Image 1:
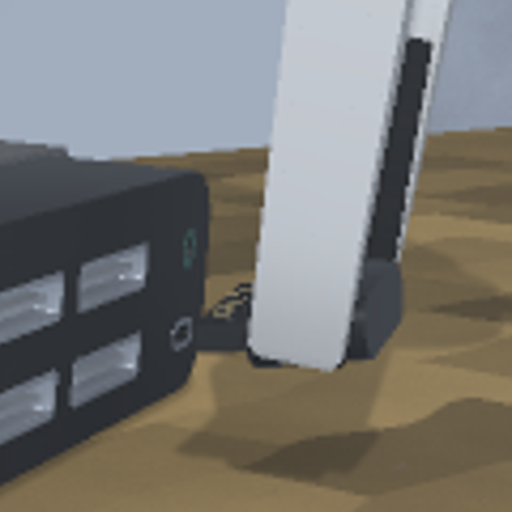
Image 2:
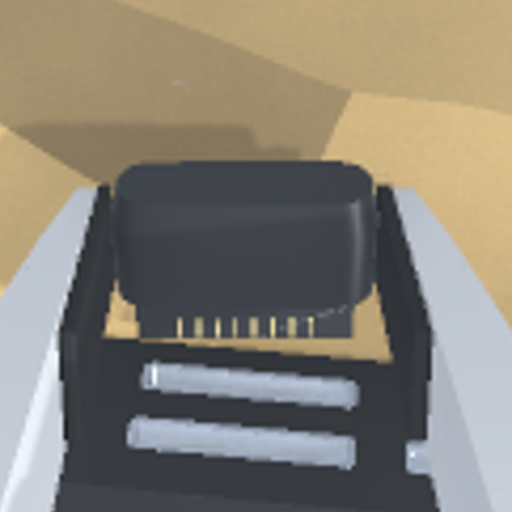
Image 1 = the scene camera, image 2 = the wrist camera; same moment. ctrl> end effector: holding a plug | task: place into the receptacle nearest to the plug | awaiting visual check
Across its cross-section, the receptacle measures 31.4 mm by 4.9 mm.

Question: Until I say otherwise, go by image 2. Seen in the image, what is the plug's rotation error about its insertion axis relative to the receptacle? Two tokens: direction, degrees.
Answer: anticlockwise 5
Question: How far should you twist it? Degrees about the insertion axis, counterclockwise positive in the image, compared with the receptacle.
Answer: -5
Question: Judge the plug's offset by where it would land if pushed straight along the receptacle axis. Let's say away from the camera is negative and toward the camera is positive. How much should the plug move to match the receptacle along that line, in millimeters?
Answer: +5 mm
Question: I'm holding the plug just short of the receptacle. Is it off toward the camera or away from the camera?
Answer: It's off away from the camera.
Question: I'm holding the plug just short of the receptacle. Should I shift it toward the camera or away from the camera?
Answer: I should shift it toward the camera.
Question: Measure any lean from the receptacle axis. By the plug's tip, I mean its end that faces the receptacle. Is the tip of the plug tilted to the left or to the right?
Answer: The tip is tilted to the right.
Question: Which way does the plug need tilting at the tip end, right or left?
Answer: Left
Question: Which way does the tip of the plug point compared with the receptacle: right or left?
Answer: Right
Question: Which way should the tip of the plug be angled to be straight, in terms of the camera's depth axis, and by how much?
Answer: Toward the camera, 9°
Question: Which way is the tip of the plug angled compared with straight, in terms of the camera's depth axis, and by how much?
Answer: Away from the camera, 9°
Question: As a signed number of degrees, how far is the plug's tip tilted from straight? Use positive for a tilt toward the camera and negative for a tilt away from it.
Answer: -9°
